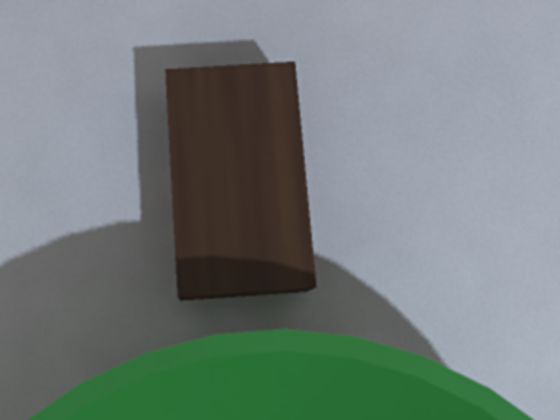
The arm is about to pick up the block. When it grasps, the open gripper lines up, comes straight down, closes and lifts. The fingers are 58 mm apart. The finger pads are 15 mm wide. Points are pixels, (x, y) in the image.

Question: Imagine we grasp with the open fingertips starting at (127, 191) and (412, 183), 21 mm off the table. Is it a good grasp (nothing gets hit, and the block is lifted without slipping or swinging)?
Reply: No.
